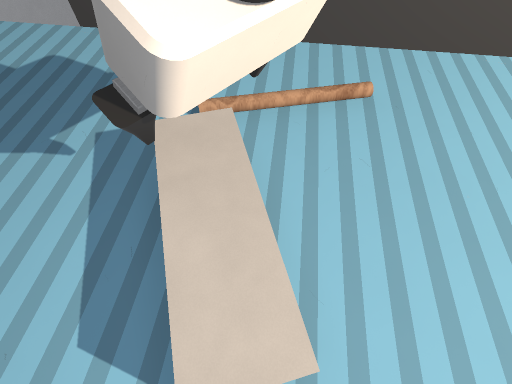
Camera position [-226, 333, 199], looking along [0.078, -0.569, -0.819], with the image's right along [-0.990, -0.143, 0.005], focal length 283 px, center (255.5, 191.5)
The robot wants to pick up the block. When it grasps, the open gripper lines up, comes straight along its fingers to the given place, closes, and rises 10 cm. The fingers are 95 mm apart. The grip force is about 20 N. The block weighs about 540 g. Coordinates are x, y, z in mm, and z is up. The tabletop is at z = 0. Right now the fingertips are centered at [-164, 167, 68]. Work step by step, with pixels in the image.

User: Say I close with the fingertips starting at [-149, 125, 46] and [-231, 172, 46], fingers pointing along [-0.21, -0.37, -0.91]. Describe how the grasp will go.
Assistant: Open fingertips: [202, 90] and [292, 138]
Their height above the table: 46 mm
Way in: clear.
The fingers overlap it by 10 mm from their tips.
They meet a corner or a slope.
That's too steep for friction to hold.
Answer: It slips out as the fingers close.
